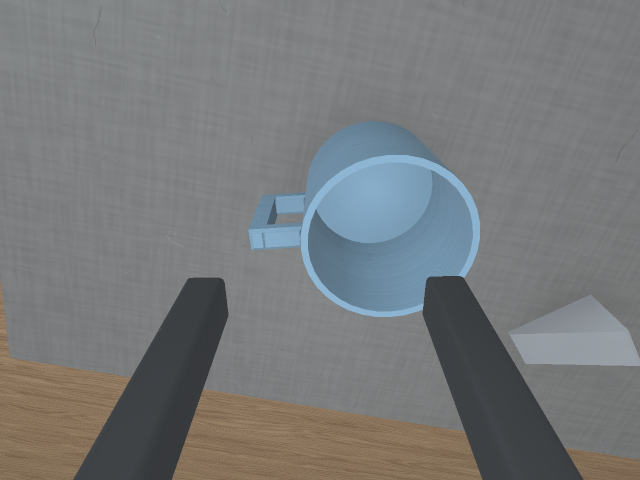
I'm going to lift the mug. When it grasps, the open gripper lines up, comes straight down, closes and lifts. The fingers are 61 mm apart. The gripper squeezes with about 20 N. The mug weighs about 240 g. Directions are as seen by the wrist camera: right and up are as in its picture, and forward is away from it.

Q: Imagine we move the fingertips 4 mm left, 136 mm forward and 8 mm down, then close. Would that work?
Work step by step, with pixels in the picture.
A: Open fingertips: (267, 280) and (364, 280)
Their height above the table: 45 mm
Way in: a finger hits the mug at (374, 310).
Answer: No.

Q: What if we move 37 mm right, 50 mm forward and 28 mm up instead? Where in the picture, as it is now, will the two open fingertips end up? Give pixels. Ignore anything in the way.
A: (339, 215) and (482, 214)

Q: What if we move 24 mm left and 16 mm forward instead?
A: (168, 291) and (342, 290)
